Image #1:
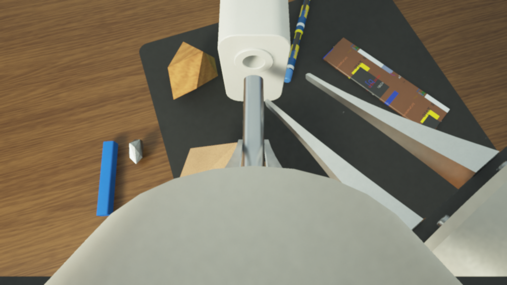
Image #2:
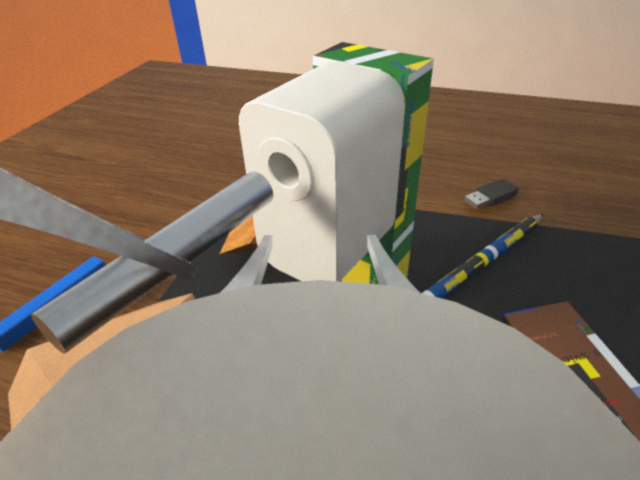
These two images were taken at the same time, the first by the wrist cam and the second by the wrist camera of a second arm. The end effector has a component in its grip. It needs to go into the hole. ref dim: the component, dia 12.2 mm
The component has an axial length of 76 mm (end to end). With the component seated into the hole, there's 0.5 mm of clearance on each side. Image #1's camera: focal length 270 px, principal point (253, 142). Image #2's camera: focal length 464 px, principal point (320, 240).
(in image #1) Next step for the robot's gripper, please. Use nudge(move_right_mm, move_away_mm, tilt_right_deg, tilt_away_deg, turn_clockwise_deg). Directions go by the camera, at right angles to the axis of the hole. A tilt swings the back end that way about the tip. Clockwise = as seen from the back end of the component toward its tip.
nudge(0.1, -0.3, 0, 0, 0)
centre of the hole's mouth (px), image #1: (253, 62)
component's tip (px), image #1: (253, 80)
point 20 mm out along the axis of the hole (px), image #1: (253, 90)
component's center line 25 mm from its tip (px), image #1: (253, 117)
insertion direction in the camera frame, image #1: [0.00, -0.94, 0.33]
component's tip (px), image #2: (259, 187)
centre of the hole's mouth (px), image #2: (283, 170)
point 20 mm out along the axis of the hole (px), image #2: (245, 197)
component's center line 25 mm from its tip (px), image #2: (205, 225)
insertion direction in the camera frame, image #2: [0.58, -0.53, 0.62]
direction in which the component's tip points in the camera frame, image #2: [0.58, -0.53, 0.62]
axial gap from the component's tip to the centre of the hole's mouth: 12.7 mm
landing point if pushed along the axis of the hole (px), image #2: (283, 171)
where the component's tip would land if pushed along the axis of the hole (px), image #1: (253, 62)
